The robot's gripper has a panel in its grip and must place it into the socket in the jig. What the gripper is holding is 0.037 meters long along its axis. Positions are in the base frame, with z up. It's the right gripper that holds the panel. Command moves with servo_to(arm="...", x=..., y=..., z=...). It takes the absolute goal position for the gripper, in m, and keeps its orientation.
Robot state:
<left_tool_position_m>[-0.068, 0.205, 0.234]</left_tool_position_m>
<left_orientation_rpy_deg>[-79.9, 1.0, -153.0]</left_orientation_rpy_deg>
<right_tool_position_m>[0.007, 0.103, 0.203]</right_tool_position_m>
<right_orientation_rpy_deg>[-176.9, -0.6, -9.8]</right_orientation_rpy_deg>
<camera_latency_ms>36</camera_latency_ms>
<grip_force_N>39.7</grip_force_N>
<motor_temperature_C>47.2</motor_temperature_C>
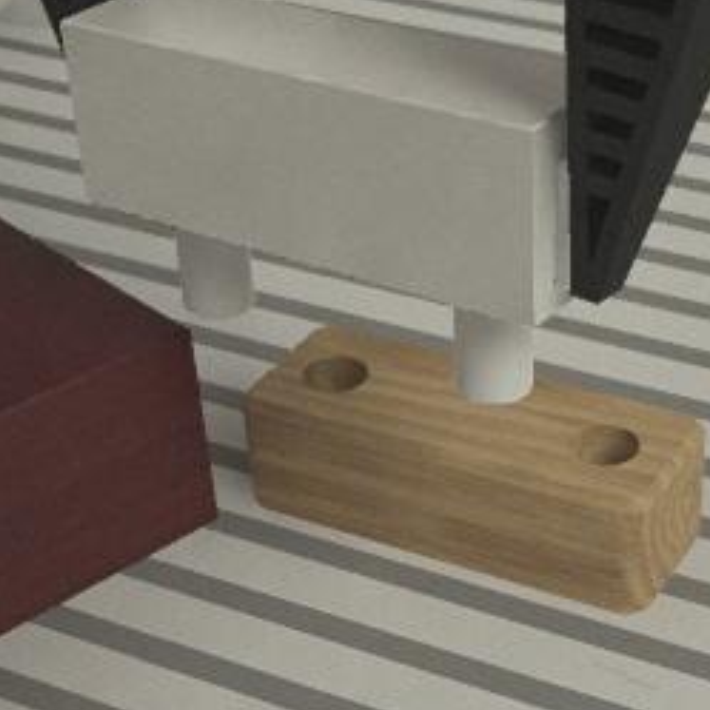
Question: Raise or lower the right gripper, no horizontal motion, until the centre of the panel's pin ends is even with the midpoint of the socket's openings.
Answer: servo_to(arm="right", x=0.007, y=0.103, z=0.182)
